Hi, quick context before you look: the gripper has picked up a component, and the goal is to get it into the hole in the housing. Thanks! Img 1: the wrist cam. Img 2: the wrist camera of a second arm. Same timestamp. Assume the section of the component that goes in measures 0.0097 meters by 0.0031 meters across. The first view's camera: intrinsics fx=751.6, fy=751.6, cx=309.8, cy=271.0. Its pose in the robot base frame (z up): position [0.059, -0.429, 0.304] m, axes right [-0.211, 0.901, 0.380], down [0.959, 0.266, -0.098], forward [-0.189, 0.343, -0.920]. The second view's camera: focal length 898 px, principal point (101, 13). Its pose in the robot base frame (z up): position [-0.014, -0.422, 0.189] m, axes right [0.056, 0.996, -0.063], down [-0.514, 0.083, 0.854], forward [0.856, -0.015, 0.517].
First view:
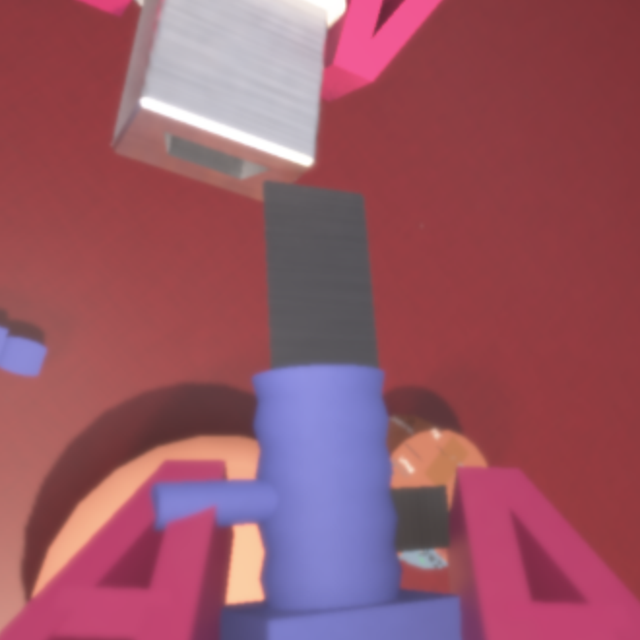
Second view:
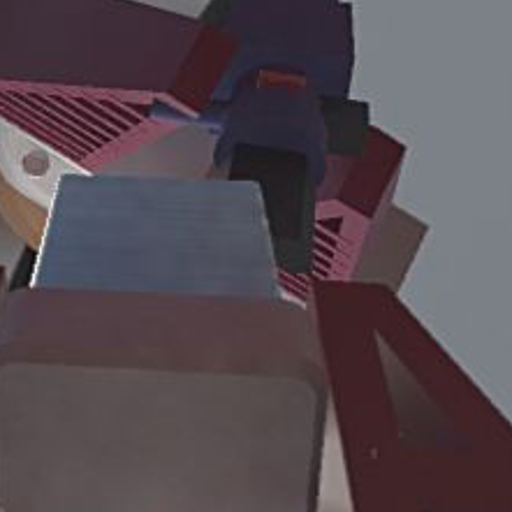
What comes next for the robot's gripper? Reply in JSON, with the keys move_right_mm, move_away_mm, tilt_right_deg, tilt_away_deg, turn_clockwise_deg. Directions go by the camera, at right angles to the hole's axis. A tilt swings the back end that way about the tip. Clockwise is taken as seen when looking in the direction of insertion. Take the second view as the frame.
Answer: {"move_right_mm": -7.9, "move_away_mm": -3.6, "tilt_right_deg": -10, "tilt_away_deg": 0, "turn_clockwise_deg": 4}
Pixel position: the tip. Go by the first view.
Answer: (307, 193)
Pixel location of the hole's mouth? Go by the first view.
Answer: (212, 159)
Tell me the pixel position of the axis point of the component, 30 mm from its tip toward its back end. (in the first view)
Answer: (330, 556)
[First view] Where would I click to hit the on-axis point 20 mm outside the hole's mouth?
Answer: (177, 381)
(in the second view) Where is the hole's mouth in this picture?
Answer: (157, 227)
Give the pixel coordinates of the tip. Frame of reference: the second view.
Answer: (255, 249)
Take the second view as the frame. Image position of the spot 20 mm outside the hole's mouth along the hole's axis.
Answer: (160, 126)
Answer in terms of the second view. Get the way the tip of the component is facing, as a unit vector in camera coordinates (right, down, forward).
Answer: [-0.24, 0.29, -0.93]
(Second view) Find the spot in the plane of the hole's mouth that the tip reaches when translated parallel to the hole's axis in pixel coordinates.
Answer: (258, 261)
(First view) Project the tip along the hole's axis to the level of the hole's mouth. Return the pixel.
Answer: (308, 175)
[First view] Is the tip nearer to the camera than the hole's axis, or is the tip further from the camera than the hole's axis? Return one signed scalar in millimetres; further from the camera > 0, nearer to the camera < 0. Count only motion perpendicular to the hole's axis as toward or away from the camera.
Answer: 0.5
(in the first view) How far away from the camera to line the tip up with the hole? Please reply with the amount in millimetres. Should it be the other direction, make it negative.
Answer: -0.5
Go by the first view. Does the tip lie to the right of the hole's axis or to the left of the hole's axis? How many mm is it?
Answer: Right, 8.6 mm
